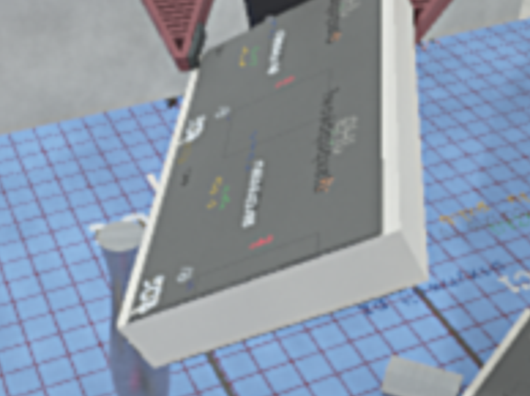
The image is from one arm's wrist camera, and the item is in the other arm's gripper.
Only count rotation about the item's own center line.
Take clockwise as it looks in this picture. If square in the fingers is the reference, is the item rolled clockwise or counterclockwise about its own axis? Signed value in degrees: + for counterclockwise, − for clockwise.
+19

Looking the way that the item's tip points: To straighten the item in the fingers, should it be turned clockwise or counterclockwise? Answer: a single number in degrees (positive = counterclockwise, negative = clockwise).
+19
